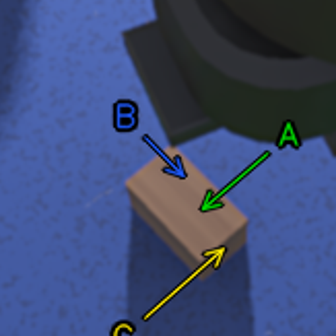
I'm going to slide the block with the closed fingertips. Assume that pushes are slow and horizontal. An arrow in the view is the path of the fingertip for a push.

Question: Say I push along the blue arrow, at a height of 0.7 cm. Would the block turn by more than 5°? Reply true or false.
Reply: true
